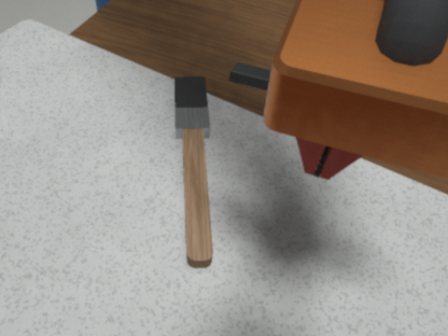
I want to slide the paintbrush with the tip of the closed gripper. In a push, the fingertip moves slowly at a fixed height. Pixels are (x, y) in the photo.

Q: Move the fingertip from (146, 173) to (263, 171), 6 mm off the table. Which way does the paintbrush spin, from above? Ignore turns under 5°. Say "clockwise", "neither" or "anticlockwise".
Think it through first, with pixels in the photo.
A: In the photo, it goes mostly right.
The center of mass is at (193, 145).
The push's line passes below the center of mass.
Pushing right, below the center of mass, turns it counterclockwise.
Answer: anticlockwise
